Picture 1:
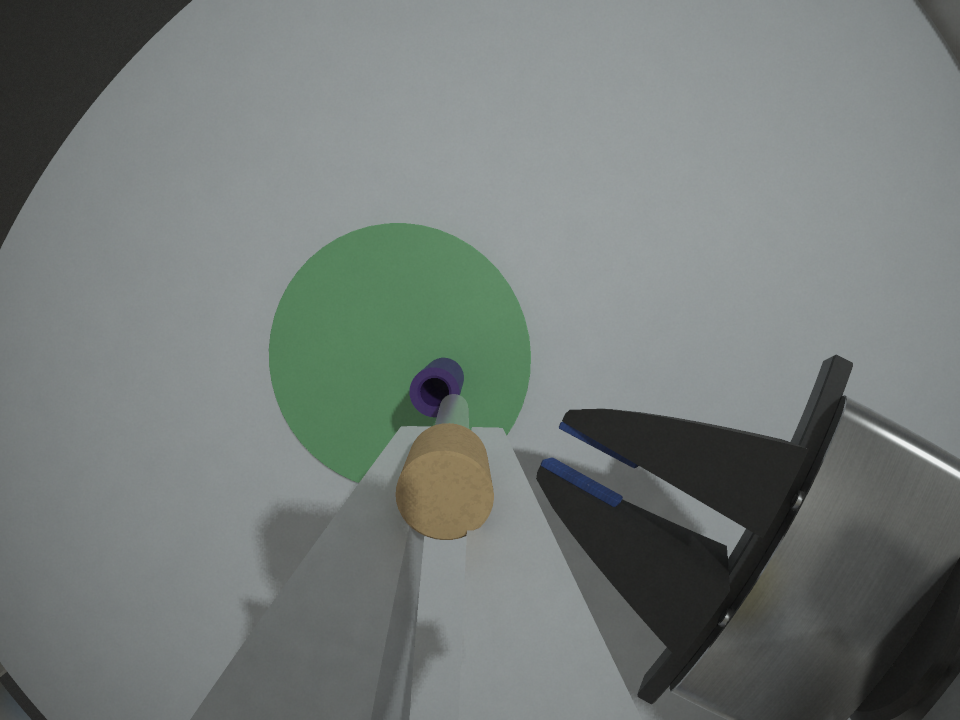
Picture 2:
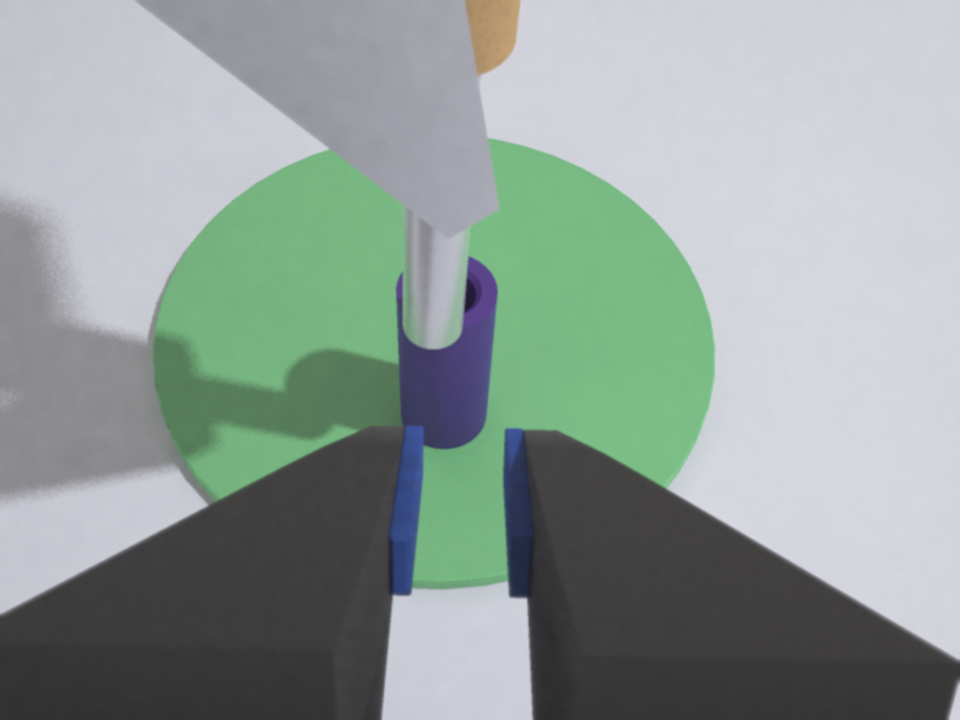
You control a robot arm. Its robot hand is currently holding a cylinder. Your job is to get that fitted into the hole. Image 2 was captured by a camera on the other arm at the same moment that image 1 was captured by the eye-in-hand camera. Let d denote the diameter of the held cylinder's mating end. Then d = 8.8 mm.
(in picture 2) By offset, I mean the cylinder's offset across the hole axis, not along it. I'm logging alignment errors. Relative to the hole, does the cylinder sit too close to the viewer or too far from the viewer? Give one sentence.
It sits too close to the viewer.
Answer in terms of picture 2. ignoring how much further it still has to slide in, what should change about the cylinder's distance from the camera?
make it farther
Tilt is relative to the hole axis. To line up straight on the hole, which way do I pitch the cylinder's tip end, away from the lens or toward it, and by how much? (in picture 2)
Toward the lens, 2°
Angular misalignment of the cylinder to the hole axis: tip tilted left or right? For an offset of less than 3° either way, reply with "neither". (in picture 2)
neither
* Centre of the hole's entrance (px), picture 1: [434, 392]
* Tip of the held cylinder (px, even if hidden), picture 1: [454, 407]
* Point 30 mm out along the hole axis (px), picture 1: [421, 413]
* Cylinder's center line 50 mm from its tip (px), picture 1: [448, 456]
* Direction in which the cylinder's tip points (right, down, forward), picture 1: [-0.04, -0.10, 0.99]
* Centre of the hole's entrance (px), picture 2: [446, 290]
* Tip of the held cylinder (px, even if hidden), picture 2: [432, 326]
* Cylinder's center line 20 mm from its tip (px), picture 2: [435, 238]
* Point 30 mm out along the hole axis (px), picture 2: [450, 140]
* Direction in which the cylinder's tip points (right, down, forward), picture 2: [-0.06, 0.55, 0.83]
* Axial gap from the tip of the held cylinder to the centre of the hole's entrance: 0.3 mm
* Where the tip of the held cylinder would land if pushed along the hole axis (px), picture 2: [432, 328]
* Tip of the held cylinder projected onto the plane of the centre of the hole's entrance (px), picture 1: [454, 407]
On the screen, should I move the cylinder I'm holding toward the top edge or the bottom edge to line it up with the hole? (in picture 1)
top
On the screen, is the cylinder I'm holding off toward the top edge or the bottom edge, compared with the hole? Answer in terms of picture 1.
bottom
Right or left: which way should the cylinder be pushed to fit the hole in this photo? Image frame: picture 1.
It should be pushed to the left.
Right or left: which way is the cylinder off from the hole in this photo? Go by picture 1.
It's off to the right.
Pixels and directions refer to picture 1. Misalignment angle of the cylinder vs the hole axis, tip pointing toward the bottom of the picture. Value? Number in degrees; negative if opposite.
0
